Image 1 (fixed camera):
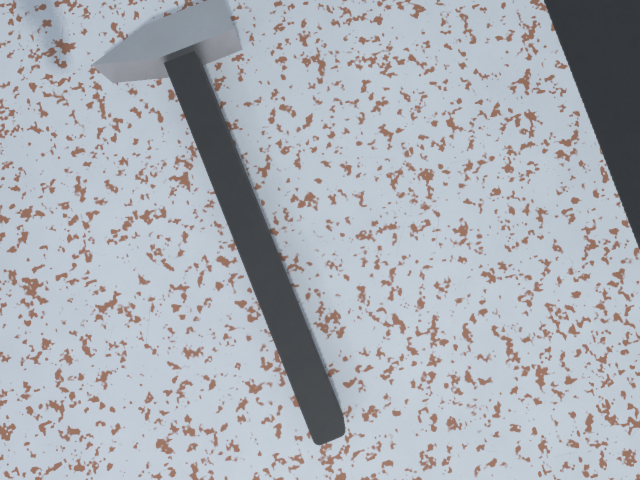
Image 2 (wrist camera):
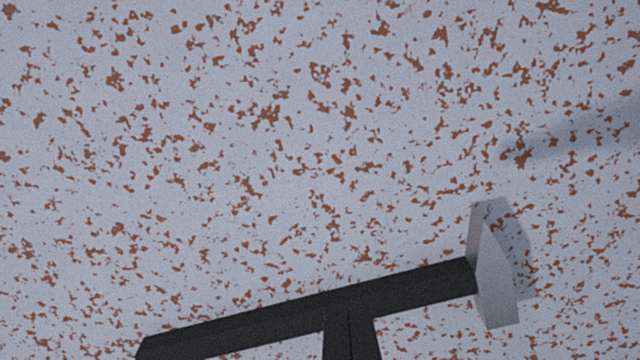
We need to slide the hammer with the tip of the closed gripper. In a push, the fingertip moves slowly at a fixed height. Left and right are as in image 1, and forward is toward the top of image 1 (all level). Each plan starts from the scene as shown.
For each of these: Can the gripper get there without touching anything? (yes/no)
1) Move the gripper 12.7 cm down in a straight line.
no
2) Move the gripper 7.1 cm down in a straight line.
yes
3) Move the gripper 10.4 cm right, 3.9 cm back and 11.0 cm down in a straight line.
no
